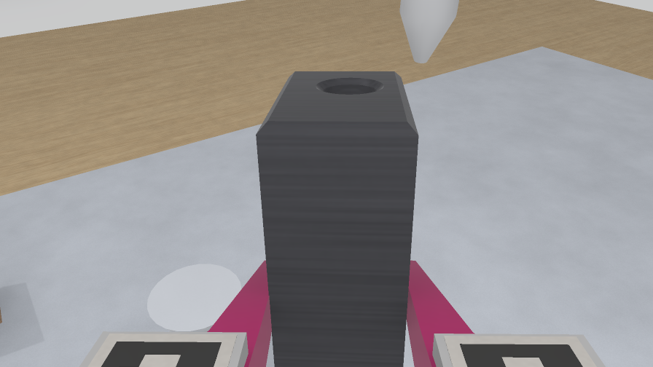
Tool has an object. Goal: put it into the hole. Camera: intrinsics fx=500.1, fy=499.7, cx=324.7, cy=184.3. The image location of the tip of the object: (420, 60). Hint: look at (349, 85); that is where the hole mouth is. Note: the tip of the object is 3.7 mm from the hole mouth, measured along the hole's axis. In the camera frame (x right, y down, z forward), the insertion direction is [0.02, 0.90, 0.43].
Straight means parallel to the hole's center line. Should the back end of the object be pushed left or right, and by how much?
Left, 4°
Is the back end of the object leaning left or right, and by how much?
Right, 4°
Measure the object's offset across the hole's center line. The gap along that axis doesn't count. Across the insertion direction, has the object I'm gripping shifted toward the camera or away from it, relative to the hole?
It has shifted away from the camera.
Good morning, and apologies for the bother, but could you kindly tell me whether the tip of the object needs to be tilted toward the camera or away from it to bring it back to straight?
Toward
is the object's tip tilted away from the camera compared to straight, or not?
yes
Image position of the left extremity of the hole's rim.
(321, 85)
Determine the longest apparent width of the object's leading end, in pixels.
13
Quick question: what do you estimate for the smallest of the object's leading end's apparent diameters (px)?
5
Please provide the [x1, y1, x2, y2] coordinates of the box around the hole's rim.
[321, 79, 377, 92]
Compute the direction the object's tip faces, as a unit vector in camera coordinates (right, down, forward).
[-0.03, 0.79, 0.61]
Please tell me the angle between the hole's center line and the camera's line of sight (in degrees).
76
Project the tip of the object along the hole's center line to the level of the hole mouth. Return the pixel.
(419, 84)
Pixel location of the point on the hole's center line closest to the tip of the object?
(349, 62)
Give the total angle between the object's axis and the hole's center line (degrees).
12
